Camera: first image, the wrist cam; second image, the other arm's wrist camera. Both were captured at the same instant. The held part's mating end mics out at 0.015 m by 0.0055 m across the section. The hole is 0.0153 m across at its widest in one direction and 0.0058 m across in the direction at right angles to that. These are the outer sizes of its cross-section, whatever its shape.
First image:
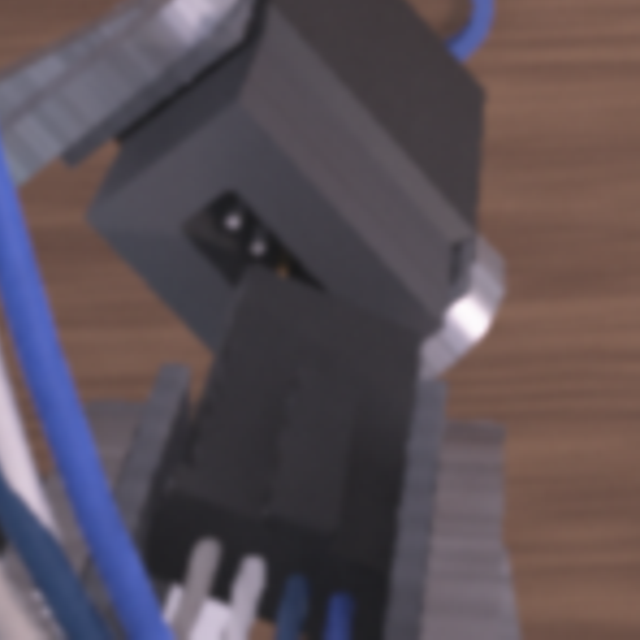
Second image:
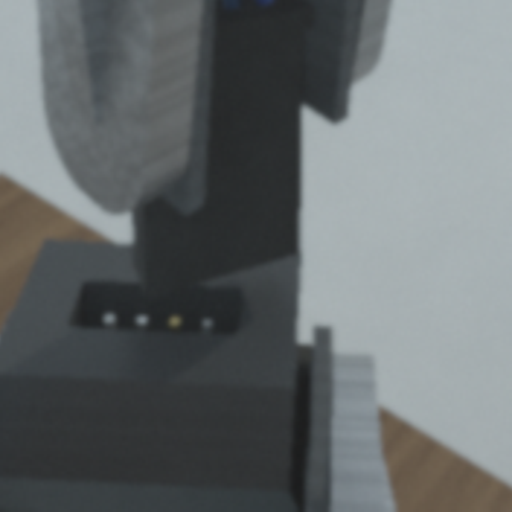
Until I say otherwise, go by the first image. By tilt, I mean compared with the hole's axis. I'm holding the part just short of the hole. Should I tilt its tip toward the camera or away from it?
Toward the camera.
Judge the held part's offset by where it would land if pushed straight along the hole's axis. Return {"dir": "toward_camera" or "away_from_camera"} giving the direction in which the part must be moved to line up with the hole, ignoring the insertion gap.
{"dir": "toward_camera"}
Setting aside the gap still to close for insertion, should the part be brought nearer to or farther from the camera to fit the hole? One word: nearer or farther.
nearer
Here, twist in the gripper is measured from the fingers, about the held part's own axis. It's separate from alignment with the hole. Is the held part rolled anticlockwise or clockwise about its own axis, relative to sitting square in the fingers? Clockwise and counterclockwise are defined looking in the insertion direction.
clockwise
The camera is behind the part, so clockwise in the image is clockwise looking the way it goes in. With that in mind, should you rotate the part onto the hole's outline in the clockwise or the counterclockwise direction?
Rotate it in the clockwise direction.
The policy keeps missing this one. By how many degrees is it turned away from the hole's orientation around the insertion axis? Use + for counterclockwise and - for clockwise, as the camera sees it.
26°
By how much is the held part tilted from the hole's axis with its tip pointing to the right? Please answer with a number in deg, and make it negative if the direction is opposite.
0
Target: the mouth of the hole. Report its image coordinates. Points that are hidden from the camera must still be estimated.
(265, 273)
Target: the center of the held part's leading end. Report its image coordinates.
(325, 325)
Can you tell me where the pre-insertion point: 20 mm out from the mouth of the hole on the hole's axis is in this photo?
(209, 466)
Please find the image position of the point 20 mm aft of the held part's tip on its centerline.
(287, 516)
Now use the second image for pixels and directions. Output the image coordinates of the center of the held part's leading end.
(218, 259)
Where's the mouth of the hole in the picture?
(158, 306)
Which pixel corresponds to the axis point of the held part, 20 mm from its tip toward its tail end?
(216, 61)
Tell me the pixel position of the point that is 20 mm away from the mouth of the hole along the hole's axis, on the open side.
(160, 114)
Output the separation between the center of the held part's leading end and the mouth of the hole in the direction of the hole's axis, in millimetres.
3 mm
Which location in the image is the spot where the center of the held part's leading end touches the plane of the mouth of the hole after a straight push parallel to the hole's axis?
(217, 288)
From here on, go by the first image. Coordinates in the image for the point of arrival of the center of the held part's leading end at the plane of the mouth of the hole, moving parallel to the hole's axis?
(330, 298)
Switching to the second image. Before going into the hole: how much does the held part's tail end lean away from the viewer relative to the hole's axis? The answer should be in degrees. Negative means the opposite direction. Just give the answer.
+4
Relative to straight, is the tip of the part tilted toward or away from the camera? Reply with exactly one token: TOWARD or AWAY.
TOWARD
